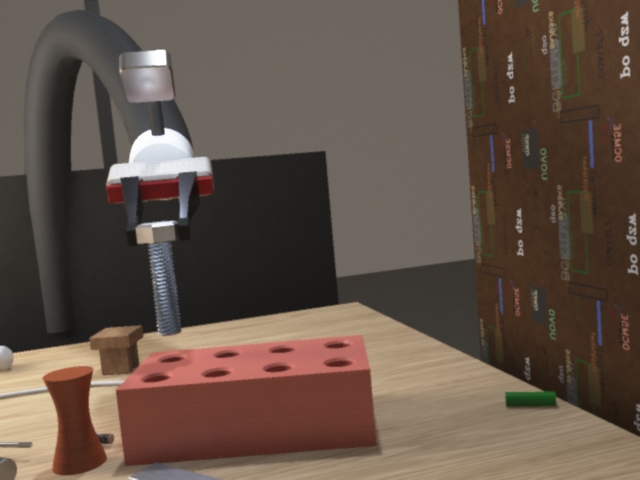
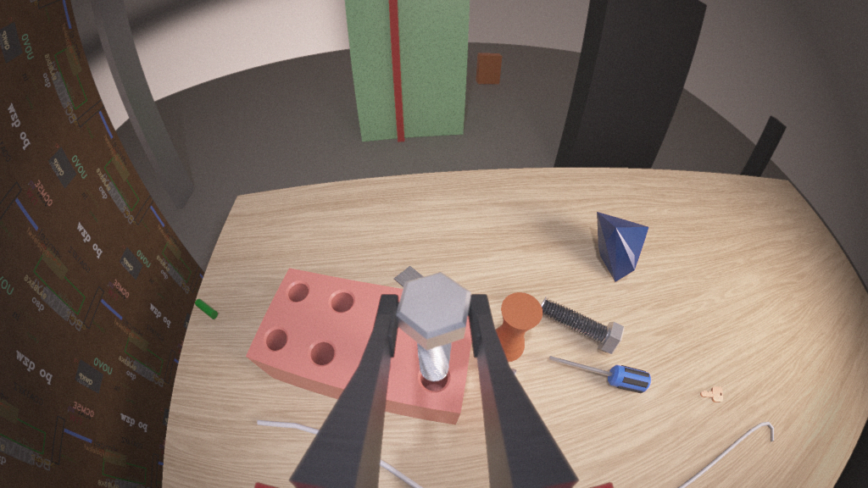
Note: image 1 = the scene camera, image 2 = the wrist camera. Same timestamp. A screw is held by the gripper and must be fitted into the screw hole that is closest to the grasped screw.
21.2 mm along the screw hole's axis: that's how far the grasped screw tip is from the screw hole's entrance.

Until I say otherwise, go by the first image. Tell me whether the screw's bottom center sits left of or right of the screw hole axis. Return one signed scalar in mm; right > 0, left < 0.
0.0
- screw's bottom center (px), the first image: [169, 333]
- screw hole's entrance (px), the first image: [172, 358]
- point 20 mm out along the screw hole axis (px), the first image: [170, 334]
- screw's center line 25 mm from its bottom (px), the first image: [166, 304]
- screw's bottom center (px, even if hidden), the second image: [434, 368]
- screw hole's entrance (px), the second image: [434, 377]
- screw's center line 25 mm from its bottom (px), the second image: [434, 356]
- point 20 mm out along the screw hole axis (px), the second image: [434, 369]
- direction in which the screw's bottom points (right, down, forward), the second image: [0.00, 0.66, 0.75]
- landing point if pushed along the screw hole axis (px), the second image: [434, 377]
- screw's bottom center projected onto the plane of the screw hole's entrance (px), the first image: [172, 358]
